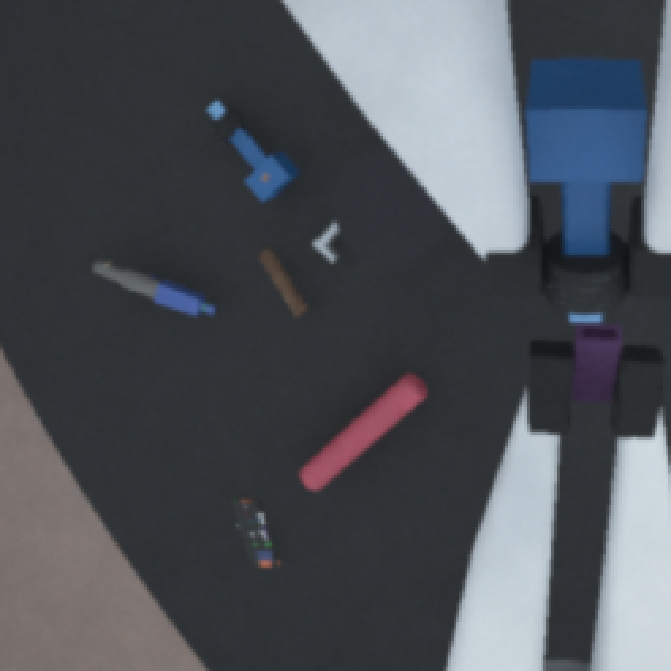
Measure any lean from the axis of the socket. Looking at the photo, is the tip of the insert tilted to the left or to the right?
To the right.

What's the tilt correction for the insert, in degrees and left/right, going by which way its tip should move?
5° left

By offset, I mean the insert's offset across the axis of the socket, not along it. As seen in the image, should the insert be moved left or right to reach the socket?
Right

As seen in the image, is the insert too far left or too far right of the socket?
Too far left

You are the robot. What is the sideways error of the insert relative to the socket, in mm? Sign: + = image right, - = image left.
-3.5 mm

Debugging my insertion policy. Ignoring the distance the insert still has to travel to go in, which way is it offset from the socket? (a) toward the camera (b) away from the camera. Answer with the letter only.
a

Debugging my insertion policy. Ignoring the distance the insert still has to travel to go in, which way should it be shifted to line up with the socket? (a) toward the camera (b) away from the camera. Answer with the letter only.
b

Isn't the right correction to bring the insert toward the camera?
No

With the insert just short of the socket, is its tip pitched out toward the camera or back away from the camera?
Out toward the camera
